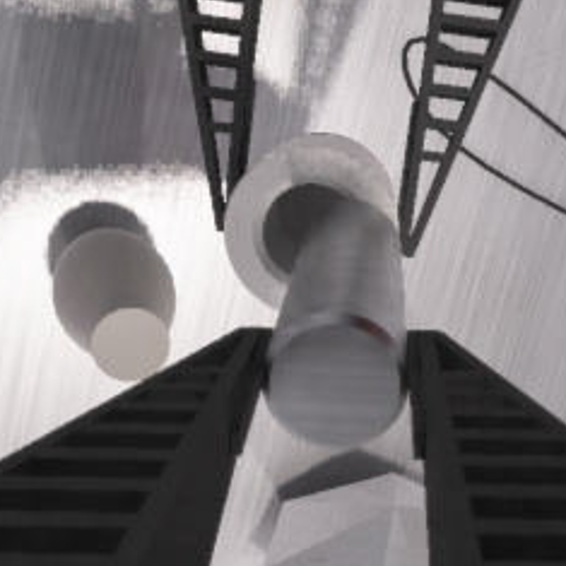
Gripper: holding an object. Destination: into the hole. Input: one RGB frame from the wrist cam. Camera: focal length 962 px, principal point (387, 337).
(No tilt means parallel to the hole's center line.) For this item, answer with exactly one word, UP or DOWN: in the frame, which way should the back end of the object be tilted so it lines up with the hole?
UP
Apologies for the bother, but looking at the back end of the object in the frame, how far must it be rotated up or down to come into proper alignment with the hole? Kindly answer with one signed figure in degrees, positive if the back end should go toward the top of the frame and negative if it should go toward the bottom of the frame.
+4.0°
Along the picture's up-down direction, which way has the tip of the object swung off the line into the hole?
Upward
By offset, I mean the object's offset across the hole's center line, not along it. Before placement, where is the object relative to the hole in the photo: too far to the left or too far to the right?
It's too far to the right.
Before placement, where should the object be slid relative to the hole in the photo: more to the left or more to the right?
It should be slid more to the left.
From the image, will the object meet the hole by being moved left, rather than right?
Yes
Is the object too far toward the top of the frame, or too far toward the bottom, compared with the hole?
Too far toward the bottom
